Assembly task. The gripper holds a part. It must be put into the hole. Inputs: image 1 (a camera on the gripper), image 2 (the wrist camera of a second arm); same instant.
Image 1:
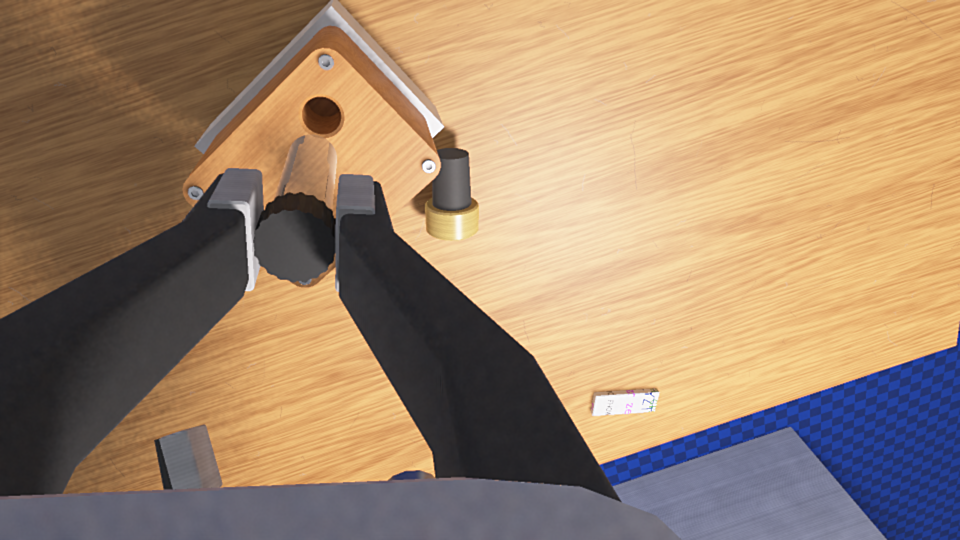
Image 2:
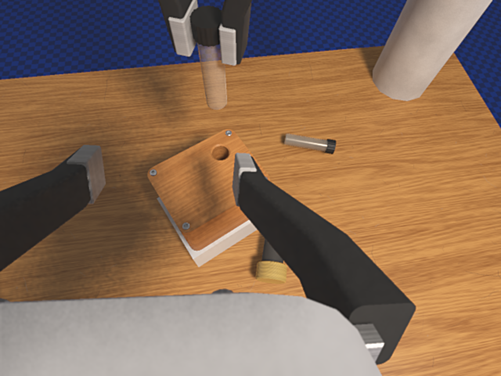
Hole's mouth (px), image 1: (321,116)
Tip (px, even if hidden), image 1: (313,156)
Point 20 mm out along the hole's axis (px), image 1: (318,132)
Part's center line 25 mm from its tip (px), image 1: (306,187)
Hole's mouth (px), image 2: (220,152)
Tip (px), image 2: (217,102)
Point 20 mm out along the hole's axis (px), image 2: (218,138)
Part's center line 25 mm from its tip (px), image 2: (213,73)
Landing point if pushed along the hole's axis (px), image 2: (222,149)
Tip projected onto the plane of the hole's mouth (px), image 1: (322,107)
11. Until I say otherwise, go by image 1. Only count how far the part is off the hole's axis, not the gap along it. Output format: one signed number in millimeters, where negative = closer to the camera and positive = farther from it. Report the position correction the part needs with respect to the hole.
3.4
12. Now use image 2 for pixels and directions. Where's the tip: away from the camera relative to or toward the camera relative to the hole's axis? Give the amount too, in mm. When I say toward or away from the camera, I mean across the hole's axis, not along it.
Away, 3.0 mm
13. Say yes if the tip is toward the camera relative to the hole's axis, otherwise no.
No
